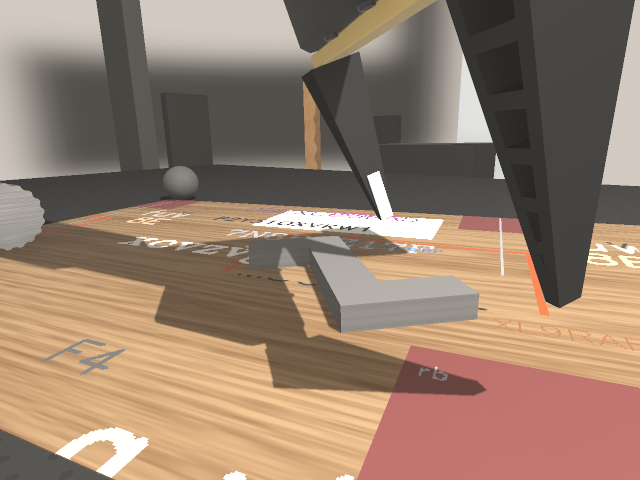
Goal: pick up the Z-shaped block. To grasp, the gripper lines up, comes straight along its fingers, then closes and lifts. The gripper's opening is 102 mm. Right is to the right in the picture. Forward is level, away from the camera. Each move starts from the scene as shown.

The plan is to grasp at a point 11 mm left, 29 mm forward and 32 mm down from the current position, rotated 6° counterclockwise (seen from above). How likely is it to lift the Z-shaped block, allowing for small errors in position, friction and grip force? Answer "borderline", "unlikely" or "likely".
unlikely

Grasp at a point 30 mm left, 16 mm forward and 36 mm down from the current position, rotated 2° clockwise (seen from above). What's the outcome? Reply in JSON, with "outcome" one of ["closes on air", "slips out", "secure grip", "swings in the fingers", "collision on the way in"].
{"outcome": "collision on the way in"}

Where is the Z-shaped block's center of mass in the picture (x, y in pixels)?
[339, 272]

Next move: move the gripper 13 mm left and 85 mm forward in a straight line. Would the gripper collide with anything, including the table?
No.

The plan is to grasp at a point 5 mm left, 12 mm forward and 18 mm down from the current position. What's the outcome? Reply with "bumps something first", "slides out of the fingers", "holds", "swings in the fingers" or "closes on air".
closes on air
